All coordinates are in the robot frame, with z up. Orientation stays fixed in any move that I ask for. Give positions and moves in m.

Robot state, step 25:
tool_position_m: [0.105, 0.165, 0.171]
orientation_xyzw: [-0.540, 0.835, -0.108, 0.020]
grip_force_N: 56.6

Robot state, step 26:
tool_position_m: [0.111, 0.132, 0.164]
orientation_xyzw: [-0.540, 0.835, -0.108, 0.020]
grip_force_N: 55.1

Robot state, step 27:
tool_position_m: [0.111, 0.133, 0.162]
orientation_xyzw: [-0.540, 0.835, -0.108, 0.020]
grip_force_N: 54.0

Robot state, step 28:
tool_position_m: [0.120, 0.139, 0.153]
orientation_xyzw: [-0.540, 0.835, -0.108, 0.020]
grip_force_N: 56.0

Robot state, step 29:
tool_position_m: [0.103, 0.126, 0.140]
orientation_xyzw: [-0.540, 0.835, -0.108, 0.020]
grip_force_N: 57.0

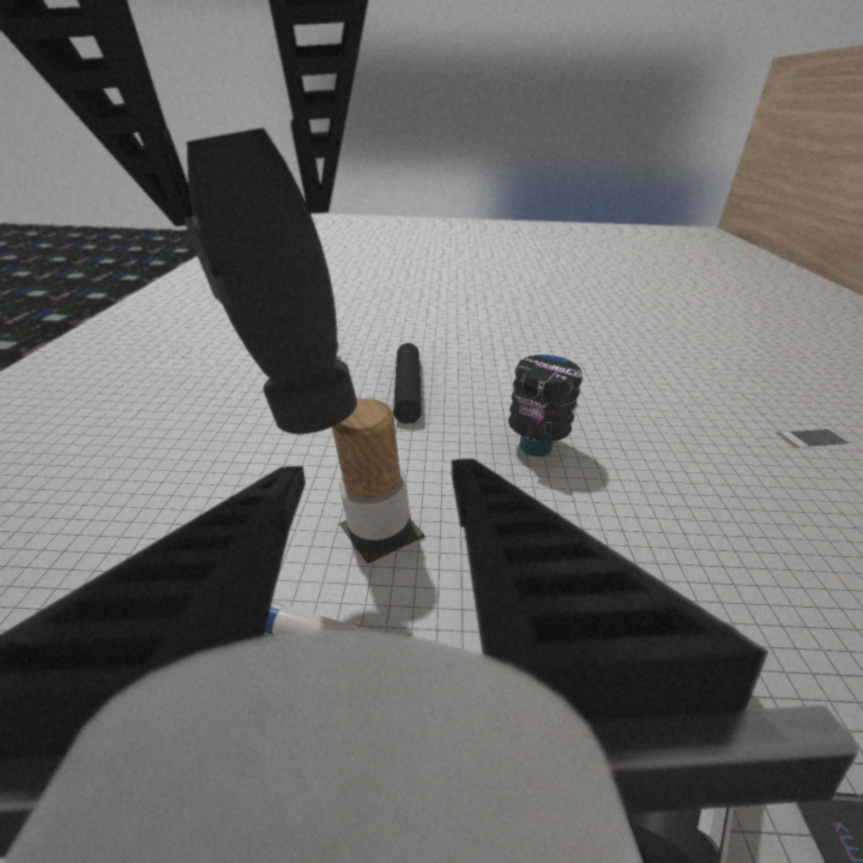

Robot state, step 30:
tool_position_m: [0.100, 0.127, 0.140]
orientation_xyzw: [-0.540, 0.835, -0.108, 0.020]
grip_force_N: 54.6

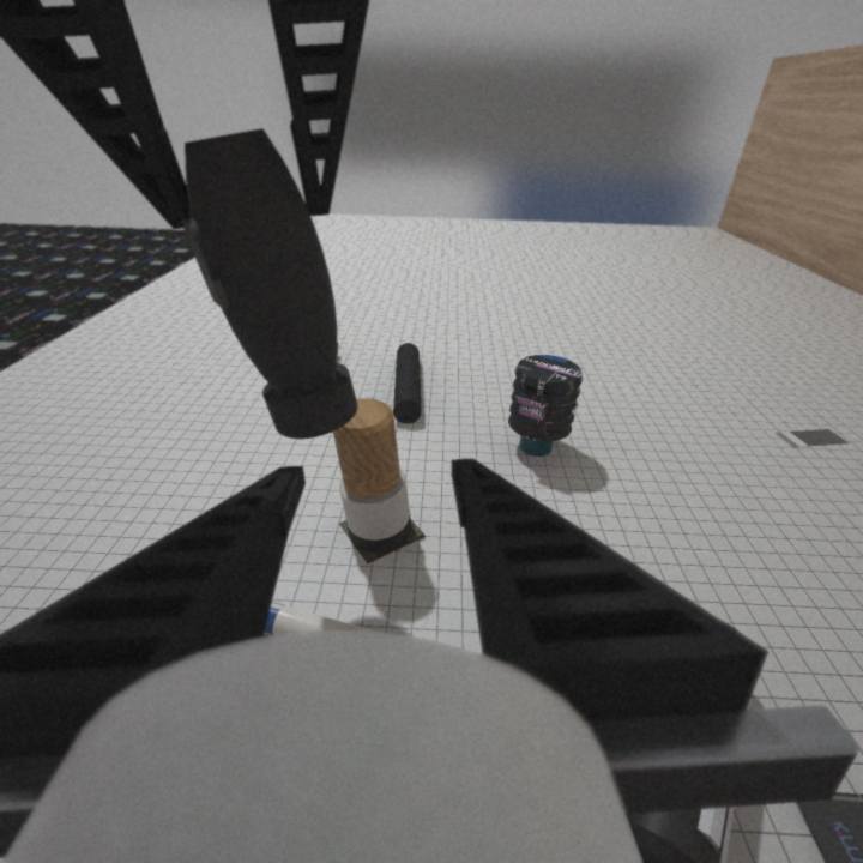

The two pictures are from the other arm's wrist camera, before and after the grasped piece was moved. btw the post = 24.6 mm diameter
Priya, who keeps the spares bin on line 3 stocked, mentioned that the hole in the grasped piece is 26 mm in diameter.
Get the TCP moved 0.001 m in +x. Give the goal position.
[0.101, 0.127, 0.140]
